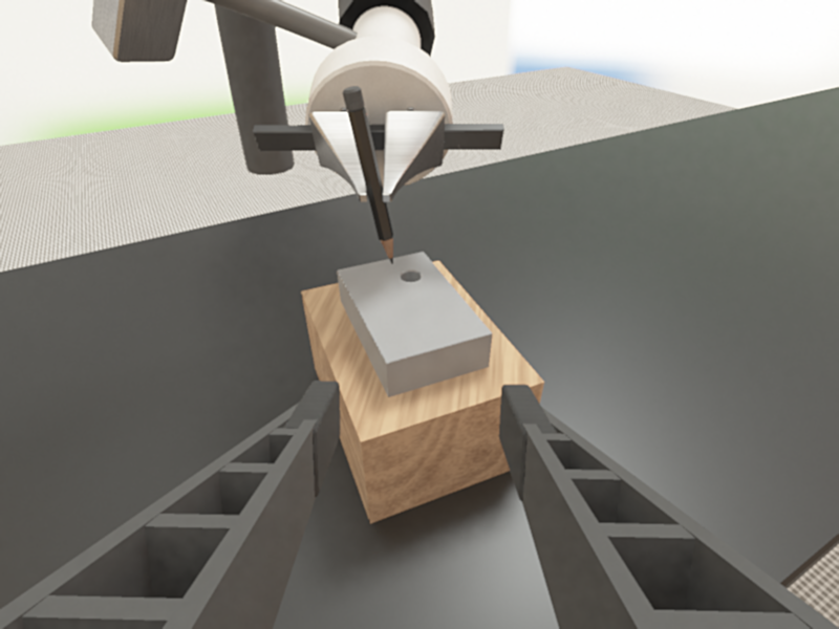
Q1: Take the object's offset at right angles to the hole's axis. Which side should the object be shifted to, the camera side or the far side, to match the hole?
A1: The far side, 3.5 mm.
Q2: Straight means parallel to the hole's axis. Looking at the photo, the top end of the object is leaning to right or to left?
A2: left
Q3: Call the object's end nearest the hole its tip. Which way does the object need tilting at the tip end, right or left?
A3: Left
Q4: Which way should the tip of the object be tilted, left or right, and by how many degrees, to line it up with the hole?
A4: Left, 9 degrees
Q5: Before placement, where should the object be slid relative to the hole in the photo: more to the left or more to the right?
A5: It should be slid more to the right.
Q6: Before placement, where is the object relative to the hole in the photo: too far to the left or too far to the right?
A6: It's too far to the left.
